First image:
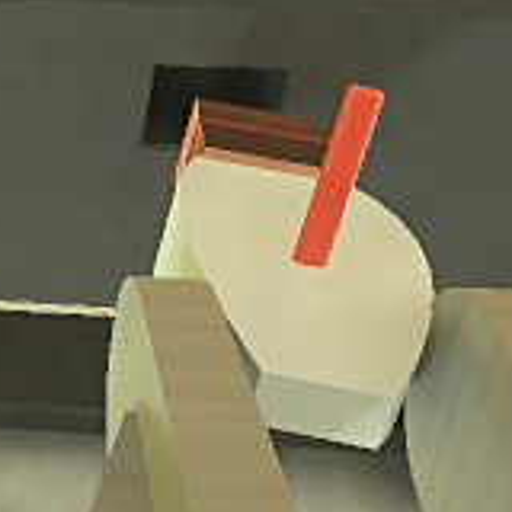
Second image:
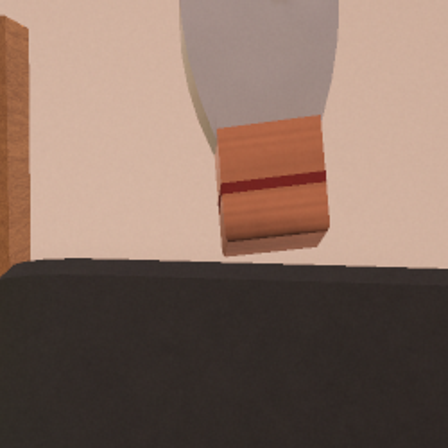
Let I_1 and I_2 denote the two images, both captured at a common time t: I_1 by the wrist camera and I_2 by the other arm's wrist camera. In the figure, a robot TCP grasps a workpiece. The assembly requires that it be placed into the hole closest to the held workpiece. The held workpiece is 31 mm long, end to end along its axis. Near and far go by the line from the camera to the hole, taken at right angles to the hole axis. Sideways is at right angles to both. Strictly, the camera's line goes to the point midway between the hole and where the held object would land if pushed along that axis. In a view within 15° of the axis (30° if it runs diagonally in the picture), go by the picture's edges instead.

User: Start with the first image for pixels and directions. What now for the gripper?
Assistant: Tilt the workpiece's tail end 3° right and 9° to the far side, pivoting on its leading end. Twist it 5° counterclockwise, as seen from its tail end. Shift the workpiece 1.0 mm left and 1.5 mm to the near side. Then guide it straight in.
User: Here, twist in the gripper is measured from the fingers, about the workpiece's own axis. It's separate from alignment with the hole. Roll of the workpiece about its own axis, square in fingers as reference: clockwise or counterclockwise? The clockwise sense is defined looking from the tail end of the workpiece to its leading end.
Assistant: clockwise
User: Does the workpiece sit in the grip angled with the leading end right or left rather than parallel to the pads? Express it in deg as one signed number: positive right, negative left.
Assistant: 6
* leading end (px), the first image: (248, 147)
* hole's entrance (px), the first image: (214, 109)
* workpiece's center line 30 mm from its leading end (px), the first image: (316, 400)
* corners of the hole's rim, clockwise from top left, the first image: (156, 66), (288, 72), (270, 151), (142, 145)
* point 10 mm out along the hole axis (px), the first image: (246, 189)
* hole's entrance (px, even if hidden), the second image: (248, 287)
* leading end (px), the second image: (273, 244)
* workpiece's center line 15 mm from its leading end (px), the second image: (257, 50)
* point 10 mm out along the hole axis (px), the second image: (256, 154)
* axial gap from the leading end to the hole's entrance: 3.2 mm
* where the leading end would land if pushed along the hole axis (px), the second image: (271, 287)
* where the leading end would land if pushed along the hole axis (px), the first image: (238, 123)
